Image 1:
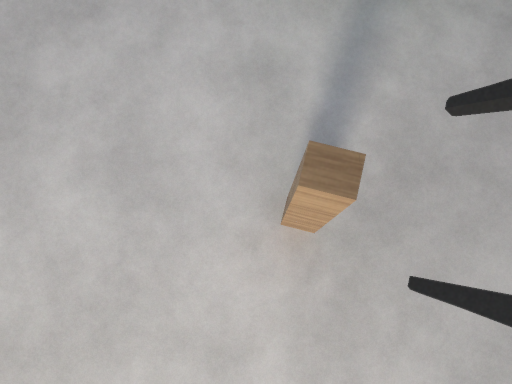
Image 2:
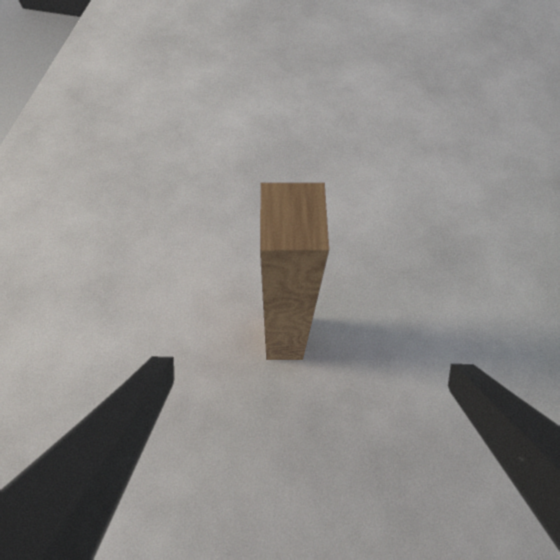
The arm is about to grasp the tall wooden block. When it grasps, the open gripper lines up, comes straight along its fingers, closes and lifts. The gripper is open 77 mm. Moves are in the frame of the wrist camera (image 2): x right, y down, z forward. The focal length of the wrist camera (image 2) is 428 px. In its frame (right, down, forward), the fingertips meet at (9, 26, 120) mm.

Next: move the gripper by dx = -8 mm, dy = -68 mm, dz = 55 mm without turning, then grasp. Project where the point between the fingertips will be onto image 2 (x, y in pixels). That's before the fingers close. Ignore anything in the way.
(282, 174)

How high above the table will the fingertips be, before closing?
93 mm

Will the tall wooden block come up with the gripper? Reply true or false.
true

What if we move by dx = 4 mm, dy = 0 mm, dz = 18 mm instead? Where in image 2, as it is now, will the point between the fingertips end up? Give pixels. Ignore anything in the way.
(319, 359)

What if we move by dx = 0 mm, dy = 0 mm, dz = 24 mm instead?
(306, 356)

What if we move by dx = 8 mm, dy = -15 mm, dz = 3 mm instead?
(338, 318)

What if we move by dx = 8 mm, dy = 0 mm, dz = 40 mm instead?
(326, 348)
